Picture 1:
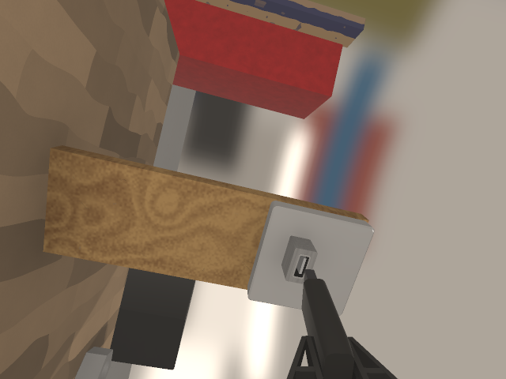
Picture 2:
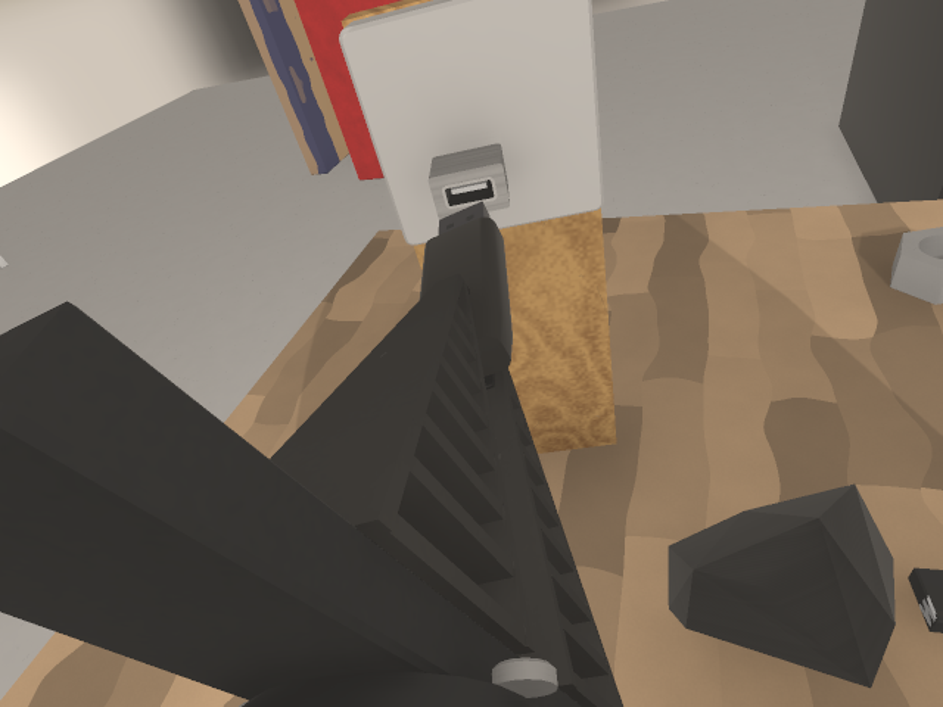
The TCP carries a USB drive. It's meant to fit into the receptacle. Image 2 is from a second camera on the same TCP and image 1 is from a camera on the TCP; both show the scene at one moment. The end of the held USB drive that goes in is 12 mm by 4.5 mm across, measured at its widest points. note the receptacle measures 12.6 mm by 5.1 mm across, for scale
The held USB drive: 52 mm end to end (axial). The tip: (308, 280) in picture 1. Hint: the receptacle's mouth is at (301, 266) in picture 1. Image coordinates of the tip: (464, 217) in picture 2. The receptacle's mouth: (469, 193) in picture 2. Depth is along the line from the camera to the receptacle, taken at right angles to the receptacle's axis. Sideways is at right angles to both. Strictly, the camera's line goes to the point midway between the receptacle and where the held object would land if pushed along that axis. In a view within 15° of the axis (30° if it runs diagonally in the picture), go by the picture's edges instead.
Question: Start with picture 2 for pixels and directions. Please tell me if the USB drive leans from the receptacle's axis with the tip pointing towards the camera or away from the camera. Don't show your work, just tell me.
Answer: Towards

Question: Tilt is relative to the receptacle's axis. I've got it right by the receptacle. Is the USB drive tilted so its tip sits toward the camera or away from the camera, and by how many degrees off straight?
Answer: Tip toward the camera, 3.4°

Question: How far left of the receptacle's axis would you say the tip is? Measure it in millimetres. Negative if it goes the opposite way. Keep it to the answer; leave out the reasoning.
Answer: 1

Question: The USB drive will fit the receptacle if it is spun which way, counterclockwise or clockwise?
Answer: clockwise

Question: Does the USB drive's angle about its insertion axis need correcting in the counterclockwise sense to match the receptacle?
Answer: No.

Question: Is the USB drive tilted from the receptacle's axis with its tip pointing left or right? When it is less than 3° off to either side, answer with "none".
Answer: none
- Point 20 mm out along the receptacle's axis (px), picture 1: (310, 289)
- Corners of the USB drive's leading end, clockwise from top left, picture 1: (304, 269), (314, 269), (312, 291), (303, 290)
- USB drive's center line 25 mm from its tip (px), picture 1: (319, 315)
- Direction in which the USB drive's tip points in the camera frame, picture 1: [0.01, -0.26, 0.96]
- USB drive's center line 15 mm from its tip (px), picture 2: (464, 250)
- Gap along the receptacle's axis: 14 mm
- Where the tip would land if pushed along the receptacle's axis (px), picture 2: (465, 193)
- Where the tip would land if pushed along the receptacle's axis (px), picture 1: (302, 264)

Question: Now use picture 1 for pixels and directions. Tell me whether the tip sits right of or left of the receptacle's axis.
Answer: Right

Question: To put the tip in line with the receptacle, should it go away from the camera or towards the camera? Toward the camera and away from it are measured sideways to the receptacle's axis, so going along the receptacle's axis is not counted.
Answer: Away

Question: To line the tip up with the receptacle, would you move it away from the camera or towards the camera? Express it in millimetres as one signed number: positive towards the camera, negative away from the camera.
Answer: -1

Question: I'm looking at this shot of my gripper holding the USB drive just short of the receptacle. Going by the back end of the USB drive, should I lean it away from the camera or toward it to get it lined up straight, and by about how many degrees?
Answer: Away from the camera, 1.9°

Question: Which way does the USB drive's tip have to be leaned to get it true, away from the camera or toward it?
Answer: Toward
